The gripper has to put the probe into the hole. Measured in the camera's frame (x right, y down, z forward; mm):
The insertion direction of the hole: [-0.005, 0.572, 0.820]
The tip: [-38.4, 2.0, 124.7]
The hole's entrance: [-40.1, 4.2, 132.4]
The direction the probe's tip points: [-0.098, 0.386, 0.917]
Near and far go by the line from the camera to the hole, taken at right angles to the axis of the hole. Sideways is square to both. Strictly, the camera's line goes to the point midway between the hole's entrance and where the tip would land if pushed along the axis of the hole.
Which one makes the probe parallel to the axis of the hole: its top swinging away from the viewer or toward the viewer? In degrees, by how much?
Away, 13°
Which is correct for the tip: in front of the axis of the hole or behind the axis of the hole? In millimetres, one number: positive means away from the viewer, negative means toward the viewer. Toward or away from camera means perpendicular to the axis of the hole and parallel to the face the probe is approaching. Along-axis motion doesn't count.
-3.1
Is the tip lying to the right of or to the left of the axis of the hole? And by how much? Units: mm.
Right, 0.2 mm
